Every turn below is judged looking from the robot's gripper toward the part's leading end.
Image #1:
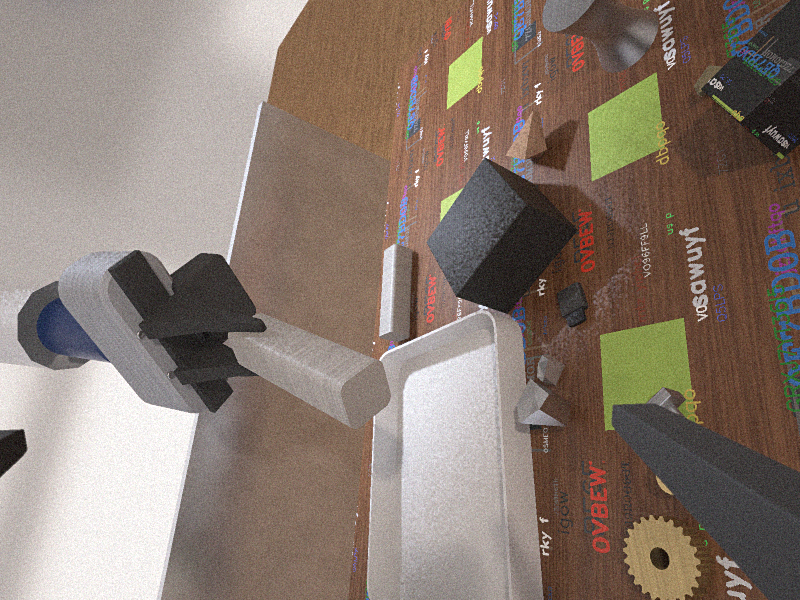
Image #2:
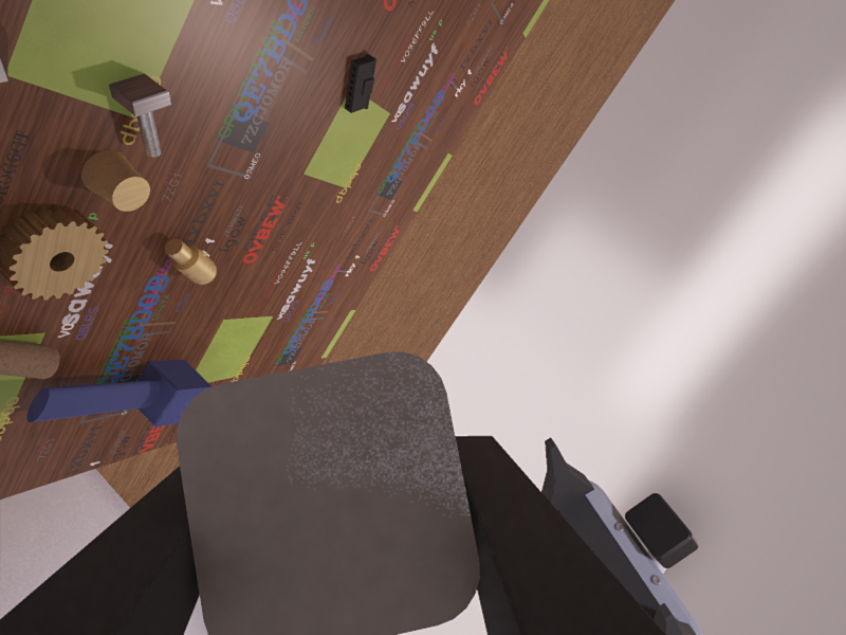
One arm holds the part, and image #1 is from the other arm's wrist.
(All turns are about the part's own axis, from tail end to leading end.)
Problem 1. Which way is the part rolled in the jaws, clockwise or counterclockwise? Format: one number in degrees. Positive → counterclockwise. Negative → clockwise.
9.0
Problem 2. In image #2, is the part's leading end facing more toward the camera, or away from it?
away
